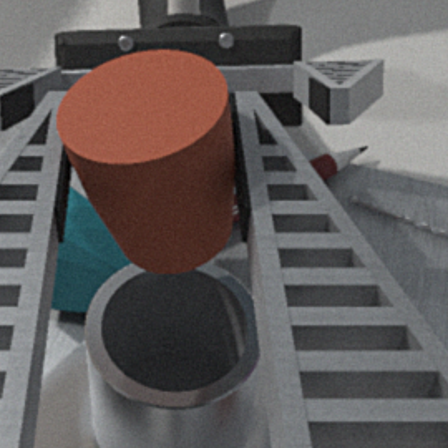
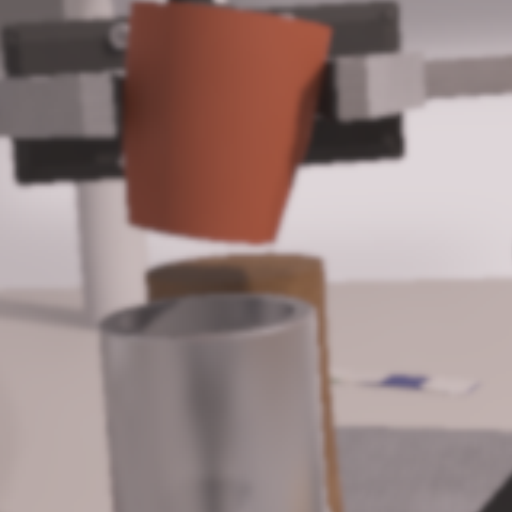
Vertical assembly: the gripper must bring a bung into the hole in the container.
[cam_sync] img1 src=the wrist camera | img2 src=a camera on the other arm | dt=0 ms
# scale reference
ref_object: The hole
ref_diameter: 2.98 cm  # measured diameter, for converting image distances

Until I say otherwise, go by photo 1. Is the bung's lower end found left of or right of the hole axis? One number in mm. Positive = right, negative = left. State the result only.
-0.4
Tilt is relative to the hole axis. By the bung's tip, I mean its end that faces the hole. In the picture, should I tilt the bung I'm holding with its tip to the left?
Yes
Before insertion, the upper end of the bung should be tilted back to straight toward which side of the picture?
Right
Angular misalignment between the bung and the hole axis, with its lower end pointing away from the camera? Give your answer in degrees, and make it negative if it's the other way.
1
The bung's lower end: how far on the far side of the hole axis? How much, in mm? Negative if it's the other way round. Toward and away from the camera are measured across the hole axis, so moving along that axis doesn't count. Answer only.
12.3
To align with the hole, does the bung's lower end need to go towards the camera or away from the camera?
Towards
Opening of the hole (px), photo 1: (174, 324)
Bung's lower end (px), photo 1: (175, 227)
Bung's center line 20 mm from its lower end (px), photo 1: (155, 156)
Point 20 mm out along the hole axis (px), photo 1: (176, 260)
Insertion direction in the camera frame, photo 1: [0.00, 0.78, 0.63]
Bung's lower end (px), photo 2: (201, 231)
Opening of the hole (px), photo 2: (206, 314)
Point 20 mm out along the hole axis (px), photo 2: (198, 195)
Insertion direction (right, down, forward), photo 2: [0.06, 0.99, 0.12]
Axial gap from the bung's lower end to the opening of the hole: 15.5 mm
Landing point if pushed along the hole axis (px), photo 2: (208, 329)
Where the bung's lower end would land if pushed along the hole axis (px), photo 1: (173, 275)
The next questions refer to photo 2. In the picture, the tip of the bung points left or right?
left
